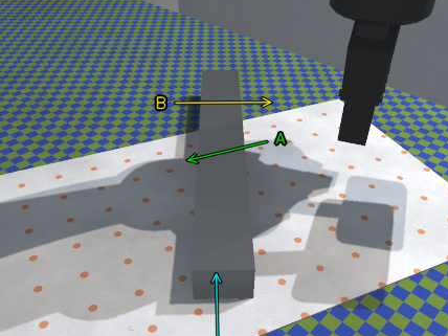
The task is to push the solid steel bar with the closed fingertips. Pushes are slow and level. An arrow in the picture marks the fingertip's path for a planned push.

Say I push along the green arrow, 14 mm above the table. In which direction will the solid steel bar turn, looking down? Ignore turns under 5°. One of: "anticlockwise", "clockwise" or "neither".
anticlockwise
